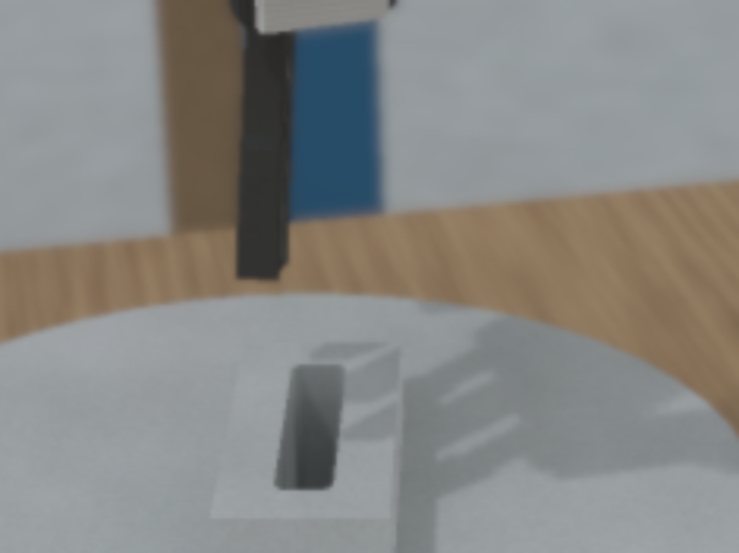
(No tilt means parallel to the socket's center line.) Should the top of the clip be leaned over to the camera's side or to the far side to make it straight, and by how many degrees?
To the camera's side, 18.8 degrees.
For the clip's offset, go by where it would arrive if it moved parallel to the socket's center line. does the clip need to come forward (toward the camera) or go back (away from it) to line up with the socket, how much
forward, 3.0 mm
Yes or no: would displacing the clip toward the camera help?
Yes
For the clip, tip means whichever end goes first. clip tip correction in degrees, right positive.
4.9
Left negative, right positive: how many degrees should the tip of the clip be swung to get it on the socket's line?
4.9°
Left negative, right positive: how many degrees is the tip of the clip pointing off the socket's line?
-4.9°
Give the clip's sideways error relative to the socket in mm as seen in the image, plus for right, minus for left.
-3.9 mm
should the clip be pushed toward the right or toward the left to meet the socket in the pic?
toward the right
